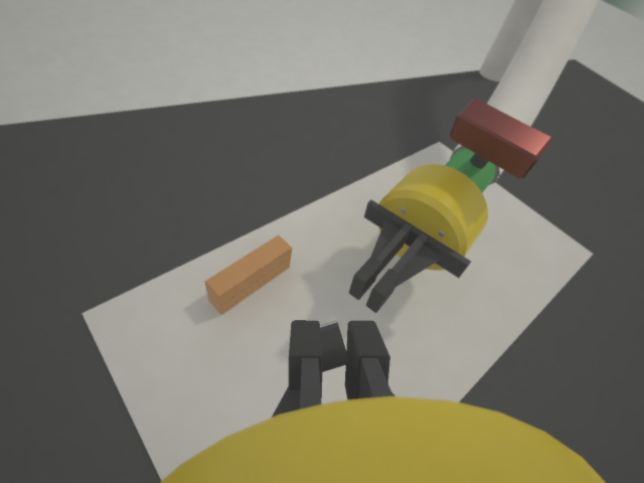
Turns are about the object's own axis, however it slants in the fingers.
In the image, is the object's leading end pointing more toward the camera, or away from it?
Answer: Away
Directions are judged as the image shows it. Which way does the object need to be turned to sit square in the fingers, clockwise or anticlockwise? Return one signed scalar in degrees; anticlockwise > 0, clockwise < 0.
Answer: -18
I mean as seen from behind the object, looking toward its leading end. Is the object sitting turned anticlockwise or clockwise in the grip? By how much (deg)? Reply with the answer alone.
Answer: Anticlockwise, 18°
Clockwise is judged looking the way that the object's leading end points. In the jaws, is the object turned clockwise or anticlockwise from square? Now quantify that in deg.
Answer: Anticlockwise, 18°
